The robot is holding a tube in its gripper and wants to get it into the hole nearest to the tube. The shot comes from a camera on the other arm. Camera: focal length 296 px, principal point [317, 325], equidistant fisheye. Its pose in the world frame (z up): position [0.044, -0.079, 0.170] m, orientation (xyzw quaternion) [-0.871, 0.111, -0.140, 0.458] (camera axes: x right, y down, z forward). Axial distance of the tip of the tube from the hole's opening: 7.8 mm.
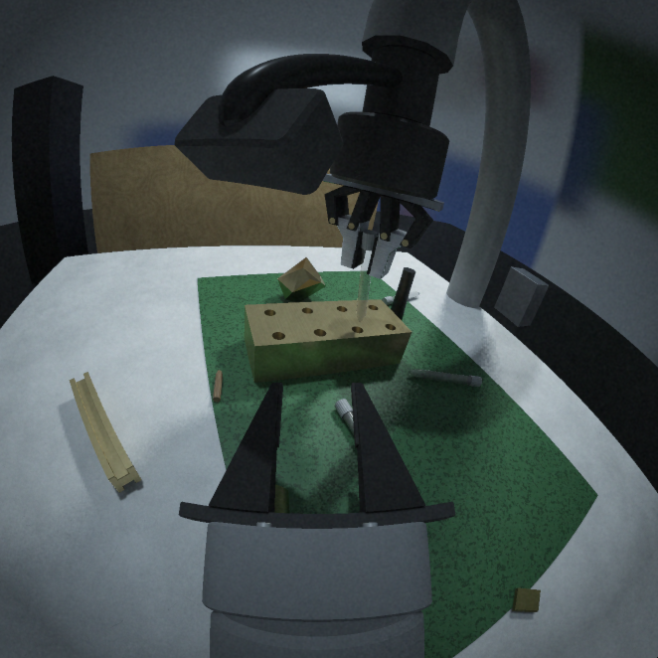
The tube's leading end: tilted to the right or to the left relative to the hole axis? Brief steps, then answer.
Leading end at [359, 321]
50 mm back along its center line: [366, 267]
If it were straight, that would be at [373, 266]
The difference has a component of 6.9 px to the left
At about 1.33 px/mm, that's 6.9 / 1.33 = 5.2 mm
Its top leans asin(5.2 / 50) = 6° that way, so its leading end points to the right
=> right

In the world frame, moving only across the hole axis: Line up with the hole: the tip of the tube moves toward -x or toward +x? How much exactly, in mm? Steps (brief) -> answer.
Move to the right ≈ -0.3 mm, along [0.83, -0.55, 0.00]
Move away from the viewer ≈ -1.0 mm, along [0.55, 0.83, 0.00]
x: -0.3 × 0.83 + -1.0 × 0.55 = -0.8 mm
=> -x, 0.8 mm

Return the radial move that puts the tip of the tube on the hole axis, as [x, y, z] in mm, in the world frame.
[-0.7, -0.7, 0.0]

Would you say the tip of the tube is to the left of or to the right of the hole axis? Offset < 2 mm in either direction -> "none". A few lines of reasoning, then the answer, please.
Leading end at [359, 321], hole at [357, 329]
Gap along the axis ≈ 7.8 mm
Pushed straight in, it lands at [357, 329]
Its miss has a component of 0.3 px to the right
Scale that way ≈ 1.18 px/mm
Offset = 0.3 / 1.18 = 0.3 mm
=> none

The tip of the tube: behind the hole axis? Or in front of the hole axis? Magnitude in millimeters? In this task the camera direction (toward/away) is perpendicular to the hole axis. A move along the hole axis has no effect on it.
behind, 1.0 mm

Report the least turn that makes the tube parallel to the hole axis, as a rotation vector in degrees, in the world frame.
[-1, 8, 0]

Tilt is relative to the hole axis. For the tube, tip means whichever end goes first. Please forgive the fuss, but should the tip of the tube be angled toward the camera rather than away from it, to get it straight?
Yes

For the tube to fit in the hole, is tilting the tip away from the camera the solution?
No

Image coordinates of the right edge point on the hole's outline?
[363, 331]

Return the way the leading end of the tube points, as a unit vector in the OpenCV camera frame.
[-0.02, 0.80, 0.60]
